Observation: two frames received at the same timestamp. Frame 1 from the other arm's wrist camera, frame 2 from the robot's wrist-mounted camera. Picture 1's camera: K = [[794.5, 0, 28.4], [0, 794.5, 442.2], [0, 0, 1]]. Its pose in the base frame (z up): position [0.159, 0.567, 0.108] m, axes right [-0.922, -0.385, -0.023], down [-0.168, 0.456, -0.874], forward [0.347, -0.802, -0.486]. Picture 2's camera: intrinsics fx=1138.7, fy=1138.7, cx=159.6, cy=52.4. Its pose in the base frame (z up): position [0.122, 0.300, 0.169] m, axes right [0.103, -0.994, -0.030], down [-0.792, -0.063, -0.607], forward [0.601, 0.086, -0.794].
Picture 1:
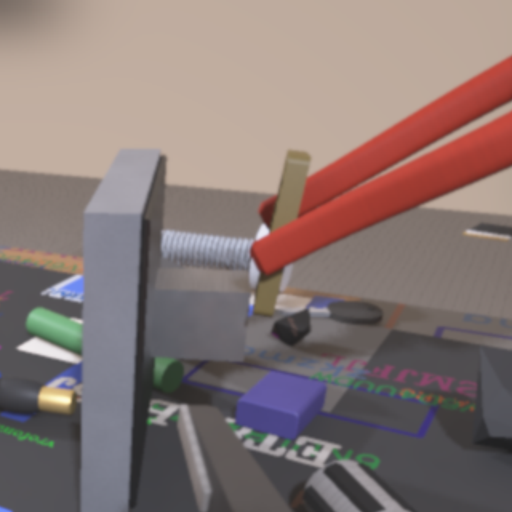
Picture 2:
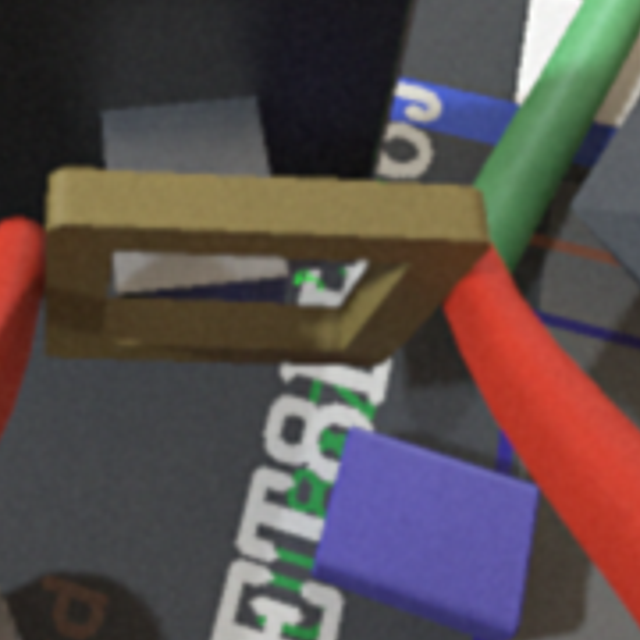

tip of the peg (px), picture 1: (245,315)
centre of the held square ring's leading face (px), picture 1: (270,228)
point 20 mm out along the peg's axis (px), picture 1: (307,318)
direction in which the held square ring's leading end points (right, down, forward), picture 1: [-0.95, -0.21, 0.22]
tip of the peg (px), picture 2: (202,320)
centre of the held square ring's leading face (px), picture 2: (239,257)
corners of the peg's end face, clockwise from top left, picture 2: (116,293), (287,275), (278,344), (126,360)
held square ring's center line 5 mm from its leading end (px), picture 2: (240,296)
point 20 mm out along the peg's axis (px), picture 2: (220,458)
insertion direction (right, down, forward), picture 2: [-0.10, -0.79, 0.61]
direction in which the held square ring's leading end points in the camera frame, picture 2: [0.00, -0.85, 0.52]
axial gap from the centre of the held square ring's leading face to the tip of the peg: 5 mm
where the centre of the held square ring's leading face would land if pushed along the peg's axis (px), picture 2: (233,222)
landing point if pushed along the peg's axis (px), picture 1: (254,228)
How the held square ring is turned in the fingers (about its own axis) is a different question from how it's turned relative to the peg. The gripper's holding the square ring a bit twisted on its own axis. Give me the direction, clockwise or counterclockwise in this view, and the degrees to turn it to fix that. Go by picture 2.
Counterclockwise, 7°
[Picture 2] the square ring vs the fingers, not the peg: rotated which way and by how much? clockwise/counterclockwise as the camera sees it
clockwise, 7°
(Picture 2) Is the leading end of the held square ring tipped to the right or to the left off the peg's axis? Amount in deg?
right, 6 degrees
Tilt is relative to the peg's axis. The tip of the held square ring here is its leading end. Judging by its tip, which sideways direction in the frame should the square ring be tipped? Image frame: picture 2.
Left
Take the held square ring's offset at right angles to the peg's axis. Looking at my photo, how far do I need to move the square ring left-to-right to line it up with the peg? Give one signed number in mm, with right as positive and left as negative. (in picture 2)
-6 mm
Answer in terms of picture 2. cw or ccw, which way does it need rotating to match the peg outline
ccw
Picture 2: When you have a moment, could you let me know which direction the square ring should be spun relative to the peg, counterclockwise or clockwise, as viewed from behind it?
Counterclockwise
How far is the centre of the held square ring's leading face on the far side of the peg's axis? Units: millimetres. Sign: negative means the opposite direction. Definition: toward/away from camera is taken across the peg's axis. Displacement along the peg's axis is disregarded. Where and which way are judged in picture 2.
-28
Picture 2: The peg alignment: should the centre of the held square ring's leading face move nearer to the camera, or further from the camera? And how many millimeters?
further, 28 mm
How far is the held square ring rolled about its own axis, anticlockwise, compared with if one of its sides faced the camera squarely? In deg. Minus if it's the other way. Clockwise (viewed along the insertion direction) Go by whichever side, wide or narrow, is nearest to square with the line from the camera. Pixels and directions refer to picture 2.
-10
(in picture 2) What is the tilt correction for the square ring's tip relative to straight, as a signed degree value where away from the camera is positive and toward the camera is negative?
+6°
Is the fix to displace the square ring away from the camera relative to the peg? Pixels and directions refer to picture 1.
Yes
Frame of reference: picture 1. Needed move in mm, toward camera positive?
-4 mm
